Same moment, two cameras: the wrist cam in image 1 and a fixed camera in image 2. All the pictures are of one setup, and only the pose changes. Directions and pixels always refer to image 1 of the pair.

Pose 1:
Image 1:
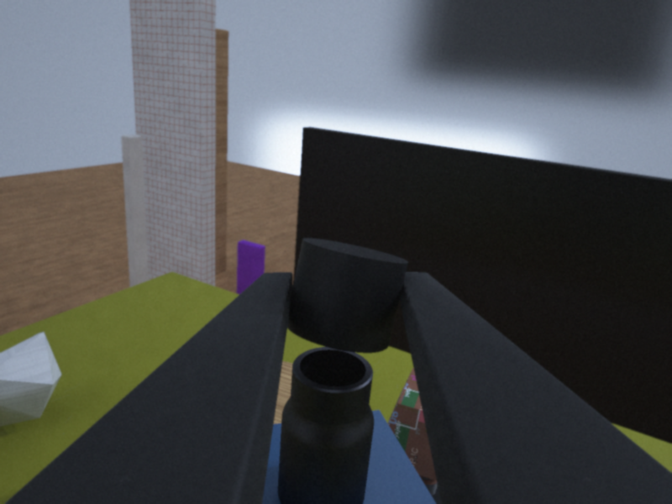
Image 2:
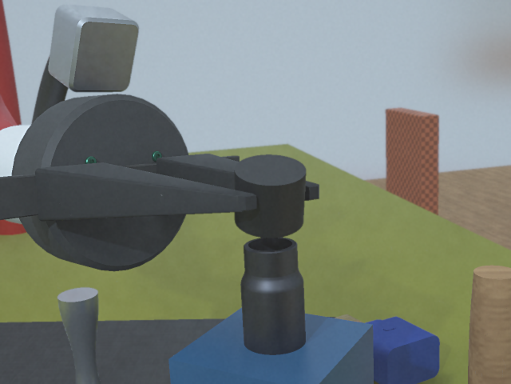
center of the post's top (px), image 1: [332, 367]
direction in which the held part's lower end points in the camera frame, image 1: [-0.21, 0.97, 0.10]

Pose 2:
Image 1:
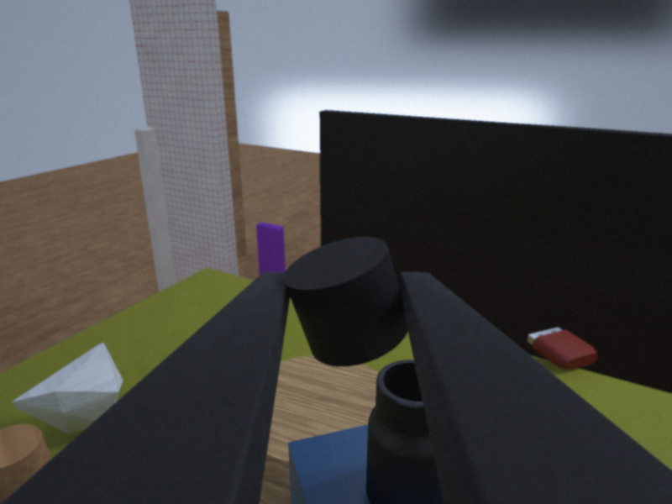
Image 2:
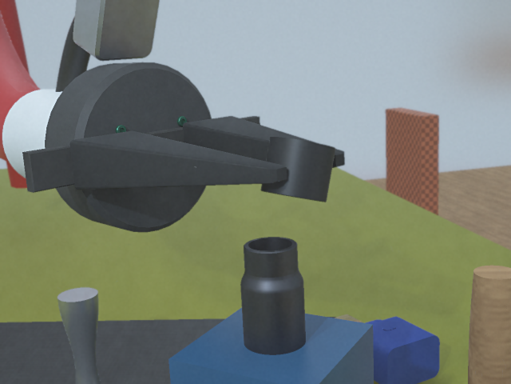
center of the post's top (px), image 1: [414, 380]
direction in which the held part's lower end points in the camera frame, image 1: [0.30, 0.88, 0.36]

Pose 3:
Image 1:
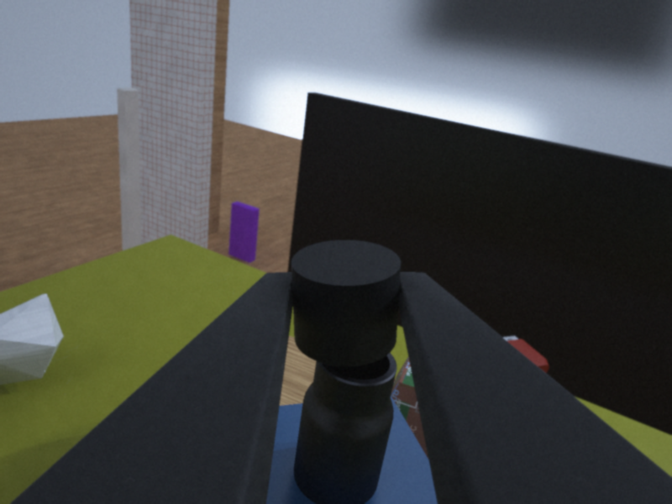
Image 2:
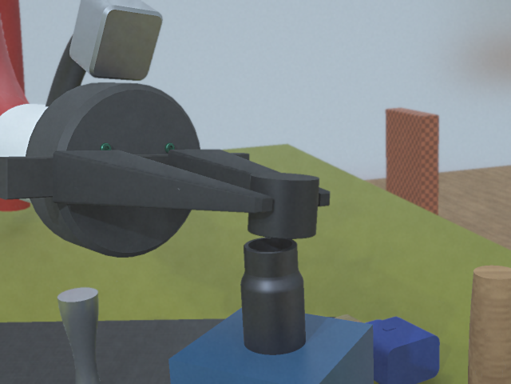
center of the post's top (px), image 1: [357, 358]
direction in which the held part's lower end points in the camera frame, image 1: [0.00, 0.92, 0.40]
